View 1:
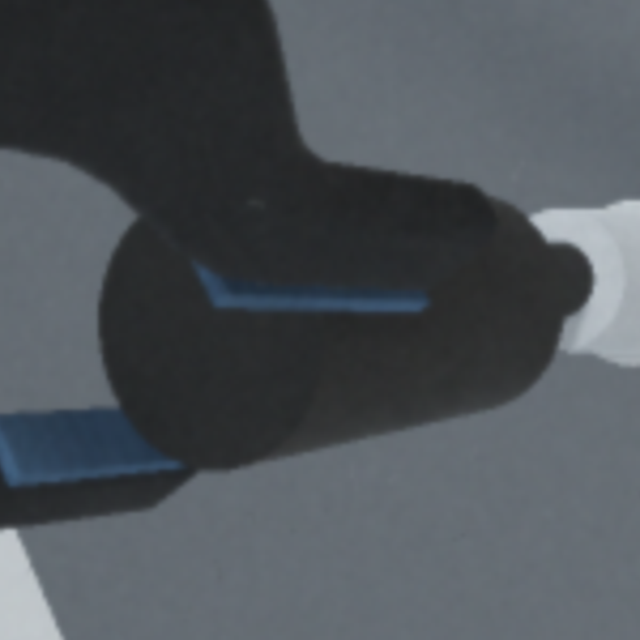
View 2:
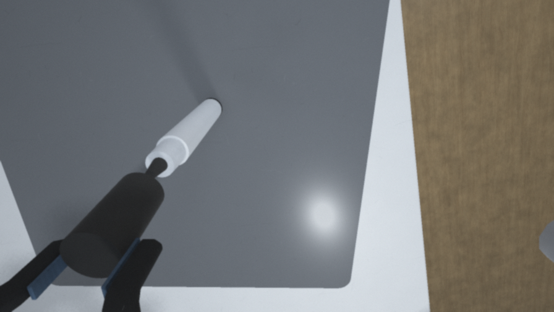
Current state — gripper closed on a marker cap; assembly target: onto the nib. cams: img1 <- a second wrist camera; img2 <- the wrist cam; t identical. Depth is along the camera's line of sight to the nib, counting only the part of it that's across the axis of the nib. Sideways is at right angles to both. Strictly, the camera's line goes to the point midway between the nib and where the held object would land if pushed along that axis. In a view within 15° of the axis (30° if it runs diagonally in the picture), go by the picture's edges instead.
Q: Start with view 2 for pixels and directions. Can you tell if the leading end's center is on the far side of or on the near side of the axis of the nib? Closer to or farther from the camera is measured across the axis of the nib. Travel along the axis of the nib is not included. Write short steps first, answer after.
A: View 2: leading end at [142, 191], nib at [150, 175]
View 1: leading end at [464, 302], nib at [500, 277]
Let g be the gap along the axis, d the offset away from view 2's camera, and s the offset to the right in view 2
s ≈ 2.0 mm
In view 2 it looks 6.8 mm out along the axis: 0.57 g + 0.82 d - 0.01 s = 6.8
In view 1 it looks 2.2 mm across the axis (down is positive): 0.99 d + 0.12 s = 2.2
Solving: g = 9.1 mm, d = 2.0 mm
Answer: far side
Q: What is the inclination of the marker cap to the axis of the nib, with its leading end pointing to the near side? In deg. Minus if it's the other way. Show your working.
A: If it were straight, the marker cap would be seen about 38° from end-on
It's seen about 41° from end-on
Its tail end leans 41 - 38 = 3° to the far side, so its leading end points to the near side
Answer: 3
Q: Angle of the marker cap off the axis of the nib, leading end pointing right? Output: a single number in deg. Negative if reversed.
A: -2
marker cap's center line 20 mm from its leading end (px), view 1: [332, 316]
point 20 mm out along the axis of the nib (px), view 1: [375, 271]
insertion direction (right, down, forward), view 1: [0.61, -0.01, 0.79]
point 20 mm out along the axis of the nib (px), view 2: [127, 199]
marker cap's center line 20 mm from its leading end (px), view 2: [117, 223]
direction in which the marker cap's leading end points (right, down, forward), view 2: [0.00, -0.44, 0.90]
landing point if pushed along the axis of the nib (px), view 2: [151, 181]
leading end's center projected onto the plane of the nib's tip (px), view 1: [517, 303]
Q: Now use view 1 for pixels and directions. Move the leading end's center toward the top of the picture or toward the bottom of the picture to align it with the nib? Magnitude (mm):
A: 2.3 mm up
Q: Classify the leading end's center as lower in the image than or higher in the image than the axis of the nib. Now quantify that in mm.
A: 2.3 mm lower
